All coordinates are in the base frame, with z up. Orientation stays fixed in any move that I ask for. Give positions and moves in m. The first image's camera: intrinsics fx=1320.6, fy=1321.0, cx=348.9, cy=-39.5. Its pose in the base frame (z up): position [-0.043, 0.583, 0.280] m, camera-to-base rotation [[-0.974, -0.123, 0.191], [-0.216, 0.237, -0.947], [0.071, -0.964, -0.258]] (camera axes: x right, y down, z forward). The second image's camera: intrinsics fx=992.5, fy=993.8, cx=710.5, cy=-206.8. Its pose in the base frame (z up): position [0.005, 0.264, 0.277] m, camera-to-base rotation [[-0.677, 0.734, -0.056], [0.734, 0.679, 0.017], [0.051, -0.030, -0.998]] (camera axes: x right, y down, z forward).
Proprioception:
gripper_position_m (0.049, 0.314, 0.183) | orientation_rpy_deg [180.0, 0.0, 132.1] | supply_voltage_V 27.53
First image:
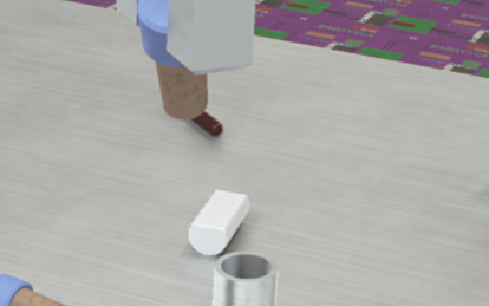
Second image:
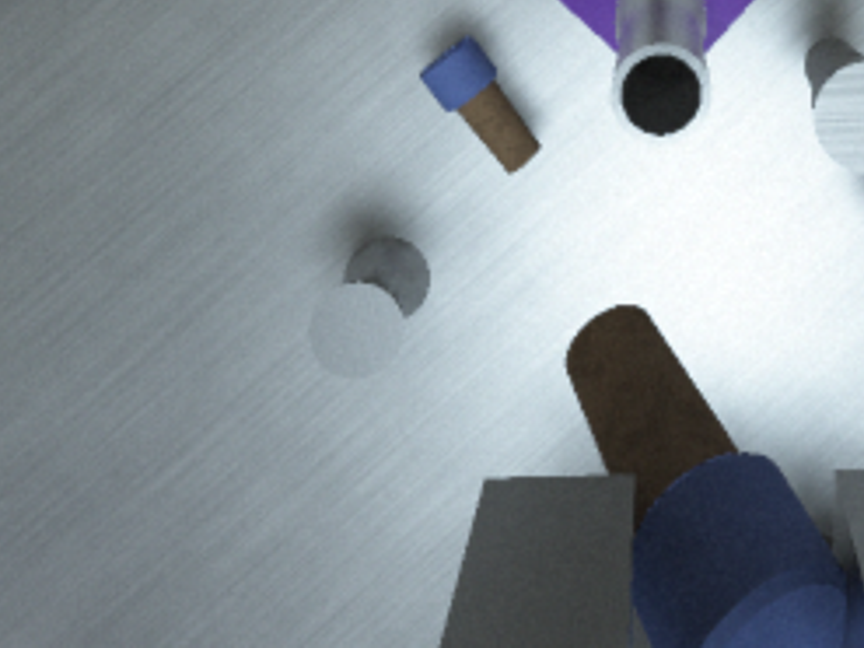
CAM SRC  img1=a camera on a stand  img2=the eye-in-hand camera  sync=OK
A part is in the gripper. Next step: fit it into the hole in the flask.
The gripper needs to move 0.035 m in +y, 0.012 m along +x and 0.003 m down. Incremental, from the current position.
(0.012, 0.035, -0.003)
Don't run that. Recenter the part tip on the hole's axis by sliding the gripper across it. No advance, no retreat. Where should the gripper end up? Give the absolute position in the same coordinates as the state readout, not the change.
(0.033, 0.307, 0.183)
